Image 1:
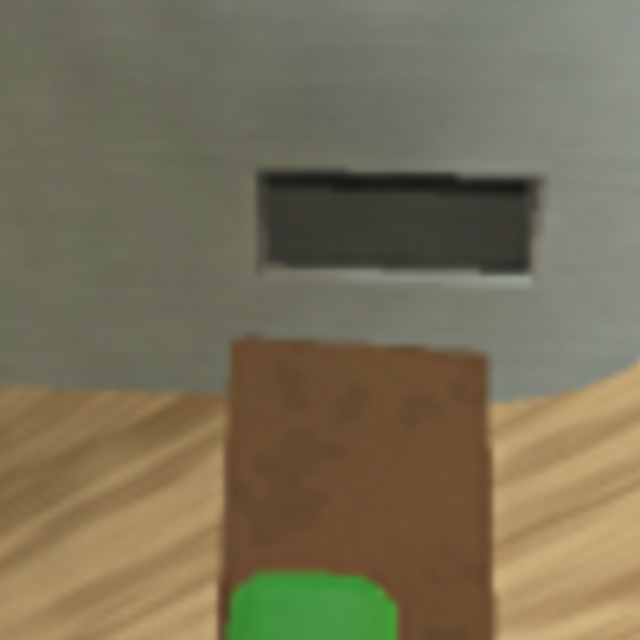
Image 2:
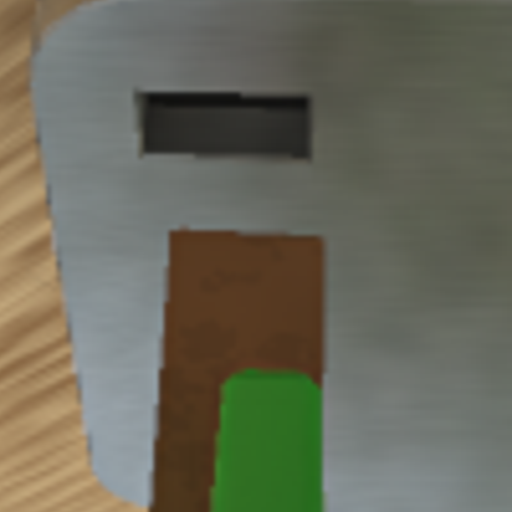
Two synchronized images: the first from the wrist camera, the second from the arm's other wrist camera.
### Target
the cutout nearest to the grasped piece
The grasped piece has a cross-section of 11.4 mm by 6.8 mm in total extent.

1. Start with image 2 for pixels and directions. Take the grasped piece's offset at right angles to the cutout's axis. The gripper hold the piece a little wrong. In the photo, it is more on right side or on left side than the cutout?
Right side
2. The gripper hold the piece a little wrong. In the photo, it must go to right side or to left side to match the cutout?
Left side
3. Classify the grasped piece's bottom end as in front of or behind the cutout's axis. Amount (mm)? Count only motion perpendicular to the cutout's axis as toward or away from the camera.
2.2 mm behind
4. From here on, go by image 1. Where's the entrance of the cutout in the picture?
(398, 228)
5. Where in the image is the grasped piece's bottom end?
(355, 375)
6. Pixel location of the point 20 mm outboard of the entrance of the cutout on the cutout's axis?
(397, 611)
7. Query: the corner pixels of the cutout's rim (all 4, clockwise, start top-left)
(263, 173), (540, 181), (529, 281), (264, 272)
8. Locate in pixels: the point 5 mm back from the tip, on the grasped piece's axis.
(353, 473)
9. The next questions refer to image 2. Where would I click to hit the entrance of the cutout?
(224, 128)
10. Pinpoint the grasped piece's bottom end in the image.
(246, 251)
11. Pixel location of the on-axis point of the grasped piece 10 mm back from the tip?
(241, 369)
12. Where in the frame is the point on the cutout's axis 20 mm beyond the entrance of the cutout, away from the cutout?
(212, 358)
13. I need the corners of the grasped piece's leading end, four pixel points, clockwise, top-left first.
(180, 228), (315, 235), (310, 273), (179, 266)
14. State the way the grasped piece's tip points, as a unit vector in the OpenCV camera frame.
[0.08, -0.75, 0.66]
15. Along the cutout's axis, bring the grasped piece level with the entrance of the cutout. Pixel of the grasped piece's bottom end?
(251, 146)
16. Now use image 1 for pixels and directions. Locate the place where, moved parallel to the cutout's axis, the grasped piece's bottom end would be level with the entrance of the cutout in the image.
(357, 199)
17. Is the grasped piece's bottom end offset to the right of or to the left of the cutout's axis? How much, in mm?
2.0 mm left
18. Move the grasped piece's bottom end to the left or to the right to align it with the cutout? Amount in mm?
2.0 mm right
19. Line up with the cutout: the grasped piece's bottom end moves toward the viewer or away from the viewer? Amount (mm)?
2.3 mm away
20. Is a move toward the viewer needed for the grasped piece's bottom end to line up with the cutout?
no
